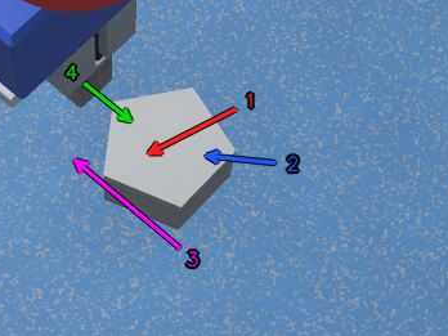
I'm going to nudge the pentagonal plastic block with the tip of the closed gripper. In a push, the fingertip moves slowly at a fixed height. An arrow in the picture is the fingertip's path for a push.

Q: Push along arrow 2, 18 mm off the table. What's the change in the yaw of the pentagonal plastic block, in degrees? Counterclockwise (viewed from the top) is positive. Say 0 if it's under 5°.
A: 0
